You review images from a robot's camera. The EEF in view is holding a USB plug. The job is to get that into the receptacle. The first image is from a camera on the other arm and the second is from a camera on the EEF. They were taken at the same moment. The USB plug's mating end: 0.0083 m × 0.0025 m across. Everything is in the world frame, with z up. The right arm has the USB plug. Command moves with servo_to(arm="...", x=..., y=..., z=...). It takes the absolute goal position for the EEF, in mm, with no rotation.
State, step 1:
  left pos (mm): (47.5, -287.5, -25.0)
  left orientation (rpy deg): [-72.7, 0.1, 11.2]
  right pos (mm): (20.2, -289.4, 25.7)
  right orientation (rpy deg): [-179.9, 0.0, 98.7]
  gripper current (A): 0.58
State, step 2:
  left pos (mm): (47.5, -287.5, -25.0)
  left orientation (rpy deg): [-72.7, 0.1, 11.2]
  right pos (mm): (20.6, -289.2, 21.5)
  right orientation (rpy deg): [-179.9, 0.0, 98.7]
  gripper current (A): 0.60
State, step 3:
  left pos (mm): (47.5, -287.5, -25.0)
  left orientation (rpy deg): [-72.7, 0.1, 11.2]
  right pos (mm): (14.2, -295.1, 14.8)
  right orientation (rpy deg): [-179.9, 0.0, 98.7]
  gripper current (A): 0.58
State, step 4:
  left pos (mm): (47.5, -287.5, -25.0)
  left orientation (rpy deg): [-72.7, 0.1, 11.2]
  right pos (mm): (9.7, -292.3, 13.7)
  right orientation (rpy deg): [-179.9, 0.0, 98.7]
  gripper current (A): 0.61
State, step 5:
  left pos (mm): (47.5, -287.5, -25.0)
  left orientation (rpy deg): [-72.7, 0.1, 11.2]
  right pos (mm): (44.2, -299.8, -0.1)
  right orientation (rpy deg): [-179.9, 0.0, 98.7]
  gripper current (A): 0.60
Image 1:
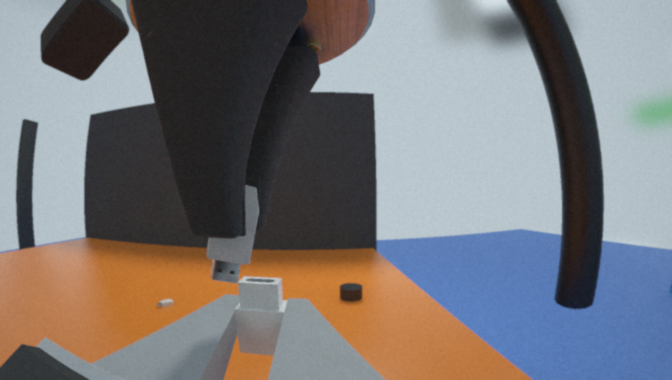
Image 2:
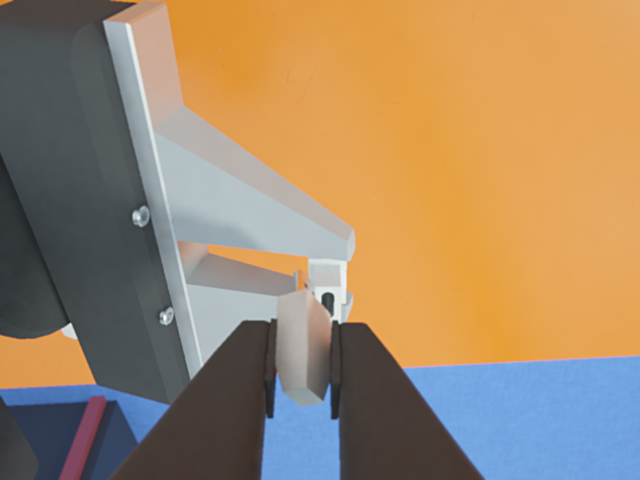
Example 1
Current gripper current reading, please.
0.60 A
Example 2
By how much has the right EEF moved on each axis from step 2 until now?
(23.6, -10.6, -21.6)
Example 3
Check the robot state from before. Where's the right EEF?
(44.2, -299.8, -0.1)
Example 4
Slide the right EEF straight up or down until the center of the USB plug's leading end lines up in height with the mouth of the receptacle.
servo_to(arm="right", x=44.2, y=-299.8, z=-1.1)
